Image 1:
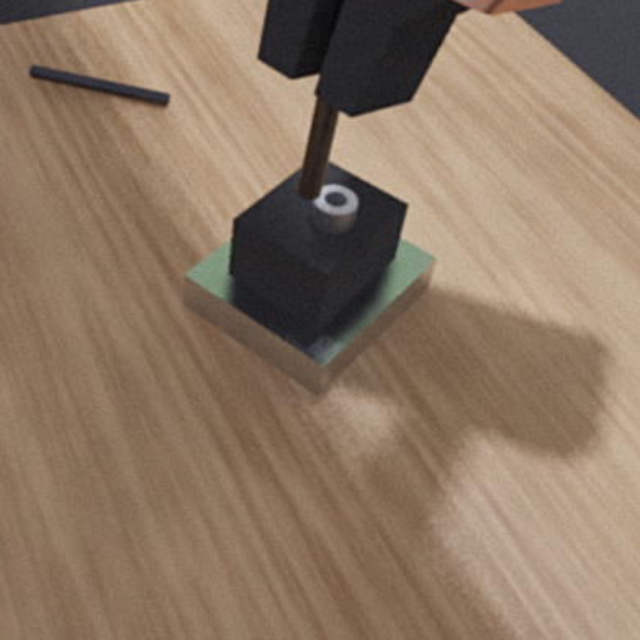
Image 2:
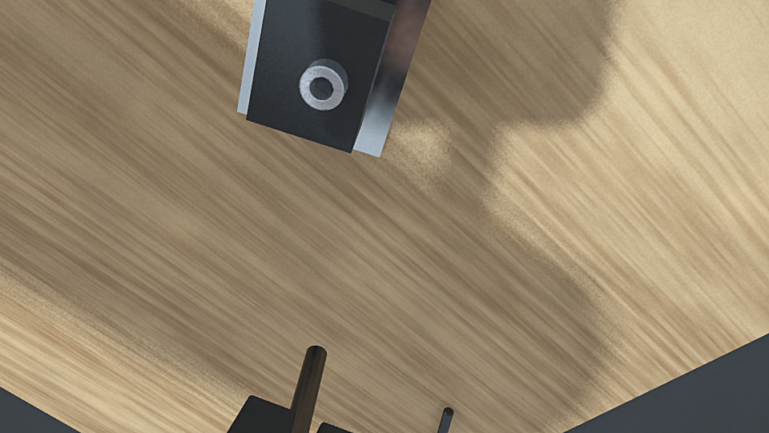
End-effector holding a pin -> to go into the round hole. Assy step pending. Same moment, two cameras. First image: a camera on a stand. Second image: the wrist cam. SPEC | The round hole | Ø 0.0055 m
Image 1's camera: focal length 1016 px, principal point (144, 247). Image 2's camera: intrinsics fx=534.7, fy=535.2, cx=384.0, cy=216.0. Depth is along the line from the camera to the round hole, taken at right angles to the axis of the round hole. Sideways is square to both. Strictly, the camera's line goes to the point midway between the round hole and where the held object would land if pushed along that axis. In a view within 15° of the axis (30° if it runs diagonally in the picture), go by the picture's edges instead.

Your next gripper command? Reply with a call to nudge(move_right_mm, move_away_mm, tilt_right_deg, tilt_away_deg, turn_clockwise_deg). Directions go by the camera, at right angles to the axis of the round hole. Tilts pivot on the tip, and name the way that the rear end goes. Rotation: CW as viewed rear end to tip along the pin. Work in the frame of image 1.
nudge(5.7, 44.3, -2, -2, 0)
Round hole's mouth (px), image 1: (336, 198)
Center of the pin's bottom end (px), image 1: (308, 194)
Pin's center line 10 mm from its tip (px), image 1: (318, 150)
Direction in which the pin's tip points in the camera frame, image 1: [-0.06, 0.73, 0.68]
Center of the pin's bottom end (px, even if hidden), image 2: (317, 351)
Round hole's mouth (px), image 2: (321, 89)
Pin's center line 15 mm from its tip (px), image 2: (302, 407)
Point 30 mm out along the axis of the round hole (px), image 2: (287, 141)
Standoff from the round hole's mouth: 38.0 mm
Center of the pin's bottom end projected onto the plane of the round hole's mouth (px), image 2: (346, 249)
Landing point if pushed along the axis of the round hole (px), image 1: (286, 331)
